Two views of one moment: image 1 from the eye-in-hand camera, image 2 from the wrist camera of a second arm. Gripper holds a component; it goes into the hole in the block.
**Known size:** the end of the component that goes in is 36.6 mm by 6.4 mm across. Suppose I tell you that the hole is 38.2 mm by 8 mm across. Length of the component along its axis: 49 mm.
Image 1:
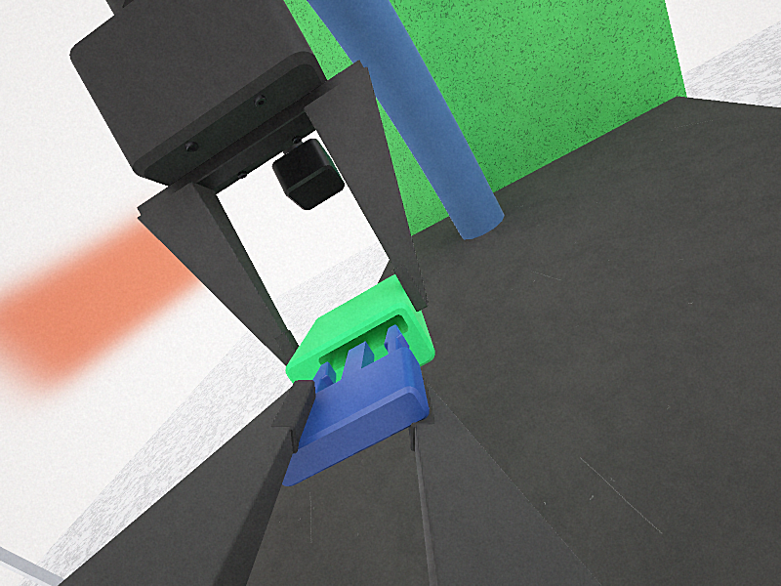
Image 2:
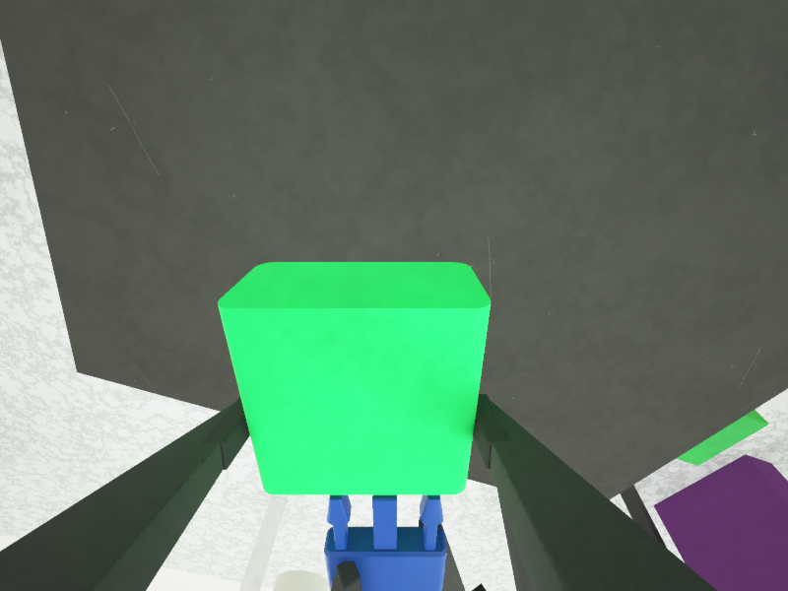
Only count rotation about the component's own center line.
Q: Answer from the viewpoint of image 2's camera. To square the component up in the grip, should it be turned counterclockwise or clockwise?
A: counterclockwise
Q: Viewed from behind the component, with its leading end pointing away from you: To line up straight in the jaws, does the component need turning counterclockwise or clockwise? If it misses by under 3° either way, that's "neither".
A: clockwise
